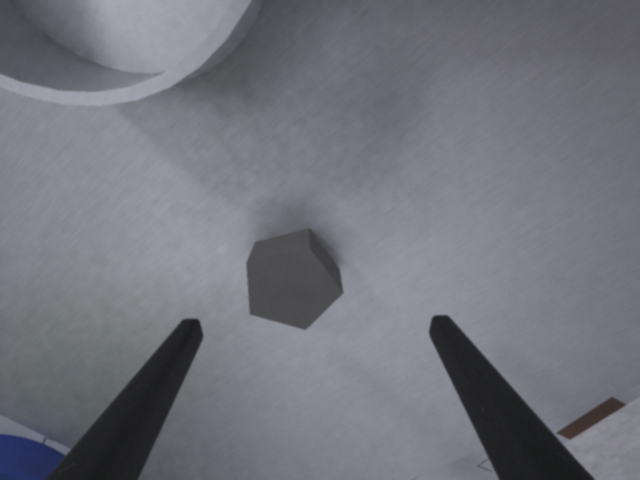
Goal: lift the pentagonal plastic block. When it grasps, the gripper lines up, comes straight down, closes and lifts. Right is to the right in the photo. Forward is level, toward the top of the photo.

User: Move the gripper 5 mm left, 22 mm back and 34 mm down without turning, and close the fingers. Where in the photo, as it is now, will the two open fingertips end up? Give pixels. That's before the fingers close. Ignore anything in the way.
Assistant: (221, 315) and (390, 312)

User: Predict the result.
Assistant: It slips out as the fingers close.

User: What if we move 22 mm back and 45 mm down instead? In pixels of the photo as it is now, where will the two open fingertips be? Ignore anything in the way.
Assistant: (236, 302) and (395, 300)

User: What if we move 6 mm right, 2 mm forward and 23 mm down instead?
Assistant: (231, 288) and (425, 286)

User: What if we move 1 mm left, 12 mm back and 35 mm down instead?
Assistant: (228, 298) and (400, 296)

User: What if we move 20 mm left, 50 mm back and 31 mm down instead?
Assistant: (201, 358) and (361, 355)

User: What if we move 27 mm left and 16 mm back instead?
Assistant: (144, 359) and (360, 356)

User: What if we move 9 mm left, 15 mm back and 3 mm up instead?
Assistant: (183, 362) and (405, 358)

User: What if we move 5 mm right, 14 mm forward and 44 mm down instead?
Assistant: (236, 245) and (413, 243)
